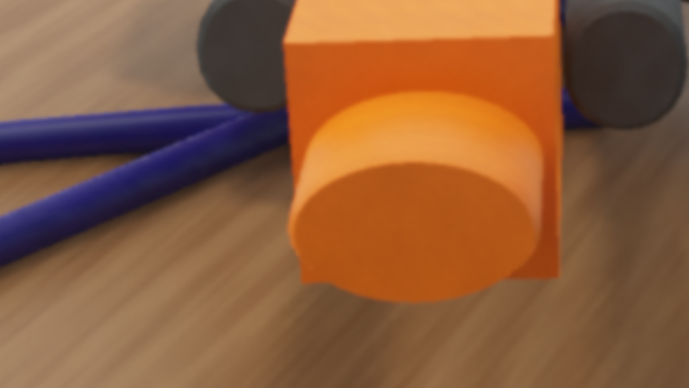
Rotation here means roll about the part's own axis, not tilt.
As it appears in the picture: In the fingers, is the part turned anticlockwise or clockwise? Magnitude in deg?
anticlockwise, 4°
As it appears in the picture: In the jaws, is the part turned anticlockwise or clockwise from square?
anticlockwise
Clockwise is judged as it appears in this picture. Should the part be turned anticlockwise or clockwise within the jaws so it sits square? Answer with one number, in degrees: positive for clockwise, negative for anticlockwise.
4
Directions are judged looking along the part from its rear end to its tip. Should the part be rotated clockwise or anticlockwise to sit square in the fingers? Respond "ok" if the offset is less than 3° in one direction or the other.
anticlockwise
